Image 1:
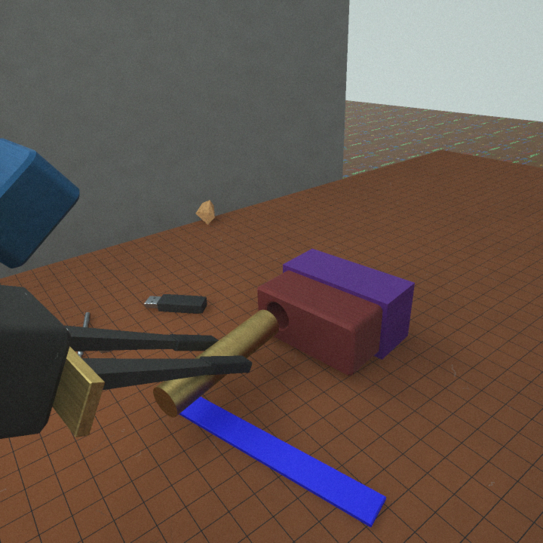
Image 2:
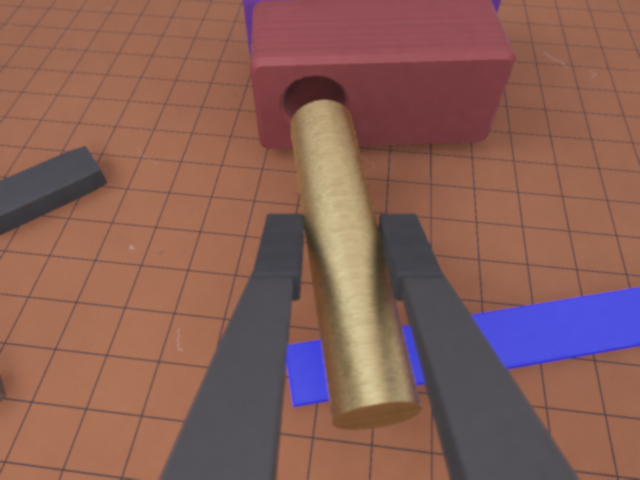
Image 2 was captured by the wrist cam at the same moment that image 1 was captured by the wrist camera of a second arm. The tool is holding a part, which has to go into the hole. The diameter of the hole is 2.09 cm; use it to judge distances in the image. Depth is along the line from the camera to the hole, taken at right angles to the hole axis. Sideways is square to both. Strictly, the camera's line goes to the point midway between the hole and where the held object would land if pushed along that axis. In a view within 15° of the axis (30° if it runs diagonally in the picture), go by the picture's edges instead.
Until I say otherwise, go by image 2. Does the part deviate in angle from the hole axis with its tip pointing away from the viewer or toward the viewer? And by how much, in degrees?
1 degree toward
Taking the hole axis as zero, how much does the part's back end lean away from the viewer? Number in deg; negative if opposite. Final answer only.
1
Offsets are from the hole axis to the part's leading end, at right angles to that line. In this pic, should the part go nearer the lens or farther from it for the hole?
Farther
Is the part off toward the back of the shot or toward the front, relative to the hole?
Toward the front
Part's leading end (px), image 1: (267, 322)
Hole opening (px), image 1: (276, 316)
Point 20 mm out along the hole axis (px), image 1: (256, 328)
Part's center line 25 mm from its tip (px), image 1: (243, 341)
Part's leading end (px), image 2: (321, 124)
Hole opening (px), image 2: (314, 104)
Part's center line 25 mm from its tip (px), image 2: (332, 184)
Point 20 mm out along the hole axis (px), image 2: (316, 147)
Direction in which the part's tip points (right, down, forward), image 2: [-0.13, -0.82, 0.56]
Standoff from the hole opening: 11 mm
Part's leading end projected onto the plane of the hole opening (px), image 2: (319, 101)
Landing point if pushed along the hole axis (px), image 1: (278, 315)
